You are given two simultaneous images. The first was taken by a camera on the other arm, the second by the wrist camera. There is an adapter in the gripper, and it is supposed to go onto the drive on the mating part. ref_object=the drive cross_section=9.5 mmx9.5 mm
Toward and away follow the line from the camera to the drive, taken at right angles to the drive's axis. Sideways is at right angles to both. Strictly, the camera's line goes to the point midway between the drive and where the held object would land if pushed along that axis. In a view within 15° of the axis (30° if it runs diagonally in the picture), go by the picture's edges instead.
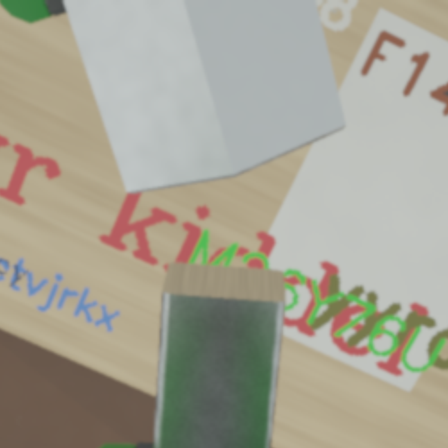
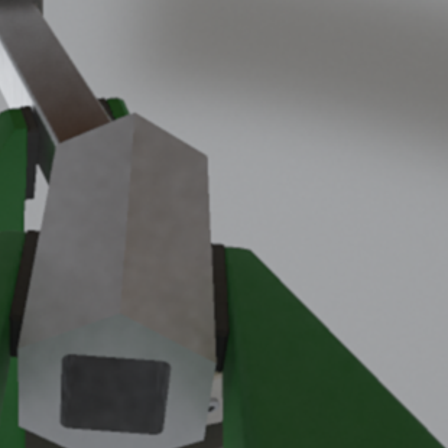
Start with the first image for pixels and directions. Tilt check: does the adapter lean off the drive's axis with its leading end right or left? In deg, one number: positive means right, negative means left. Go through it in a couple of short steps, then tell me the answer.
Leading end at (236, 148)
10 mm back along its center line: (200, 24)
If it were straight, that would be at (246, 17)
The difference has a component of 45.3 px left
At about 12.82 px/mm, that's 45.3 / 12.82 = 3.5 mm
Its rear end leans asin(3.5 / 10) = 20° that way, so its leading end points right
Answer: 20
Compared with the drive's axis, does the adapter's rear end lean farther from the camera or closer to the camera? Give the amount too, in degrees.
Closer, 3°
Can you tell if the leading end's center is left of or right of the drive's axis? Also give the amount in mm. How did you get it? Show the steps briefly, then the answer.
Leading end at (236, 148), drive at (225, 281)
Gap along the axis ≈ 9.1 mm
Pushed straight on, it lands at (227, 259)
Its miss has a component of 1.0 px right
Scale that way ≈ 12.2 px/mm
Offset = 1.0 / 12.2 = 0.1 mm
Answer: Right, 0.1 mm
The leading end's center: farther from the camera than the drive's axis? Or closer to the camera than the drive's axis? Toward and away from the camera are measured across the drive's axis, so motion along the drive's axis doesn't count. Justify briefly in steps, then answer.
The first image: leading end at (236, 148), drive at (225, 281)
The second image: leading end at (129, 185), drive at (103, 195)
Let g be the gap along the axis, d the offset away from the first image's camera, and s the offset to the right in the first image
s ≈ 0.1 mm
In the first image it looks 10.7 mm out along the axis: 0.96 g + 0.26 d = 10.7
In the second image it looks 0.4 mm out along the axis: 0.6 g - 0.71 d + 0.36 s = 0.4
Solving: g = 9.2 mm, d = 7.2 mm
Answer: Farther
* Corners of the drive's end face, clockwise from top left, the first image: (169, 261), (283, 270), (286, 302), (161, 293)
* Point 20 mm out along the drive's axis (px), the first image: (245, 11)
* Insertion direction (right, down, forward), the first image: [-0.06, 0.91, 0.42]
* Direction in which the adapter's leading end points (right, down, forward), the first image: [0.30, 0.85, 0.42]
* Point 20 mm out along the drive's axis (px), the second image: (155, 285)
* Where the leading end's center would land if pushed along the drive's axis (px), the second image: (106, 148)
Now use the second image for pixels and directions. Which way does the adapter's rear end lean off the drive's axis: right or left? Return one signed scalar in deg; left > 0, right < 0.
19
